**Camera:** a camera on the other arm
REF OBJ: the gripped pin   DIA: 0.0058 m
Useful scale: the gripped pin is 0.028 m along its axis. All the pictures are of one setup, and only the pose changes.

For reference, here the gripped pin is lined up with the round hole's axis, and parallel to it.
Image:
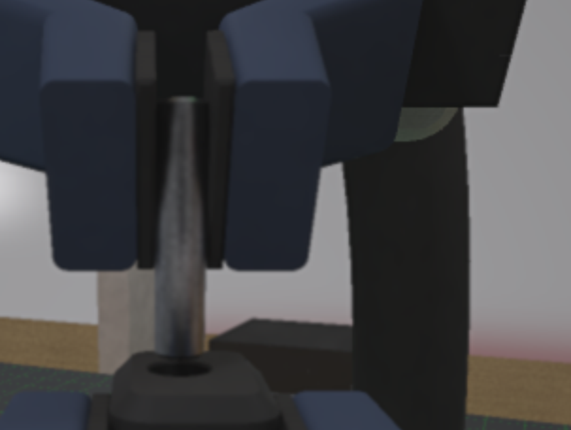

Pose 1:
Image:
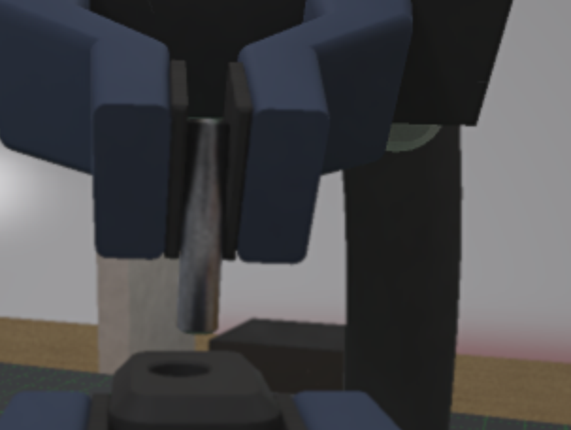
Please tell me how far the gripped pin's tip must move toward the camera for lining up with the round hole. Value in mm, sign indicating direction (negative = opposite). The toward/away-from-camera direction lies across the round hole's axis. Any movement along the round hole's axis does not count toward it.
20.1

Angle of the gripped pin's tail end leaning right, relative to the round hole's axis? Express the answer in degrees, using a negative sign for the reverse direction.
2
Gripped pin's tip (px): (197, 330)
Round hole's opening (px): (179, 368)
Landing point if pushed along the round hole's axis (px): (197, 332)
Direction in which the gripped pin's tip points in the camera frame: [-0.03, 0.96, 0.27]

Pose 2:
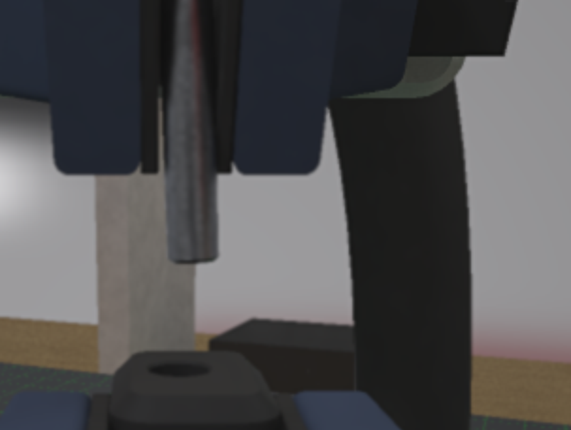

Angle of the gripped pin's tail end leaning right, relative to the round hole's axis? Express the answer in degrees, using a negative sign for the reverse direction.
-3
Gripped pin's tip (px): (193, 261)
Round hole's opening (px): (179, 368)
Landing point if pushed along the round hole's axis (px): (191, 368)
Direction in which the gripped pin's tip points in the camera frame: [0.05, 0.97, 0.23]
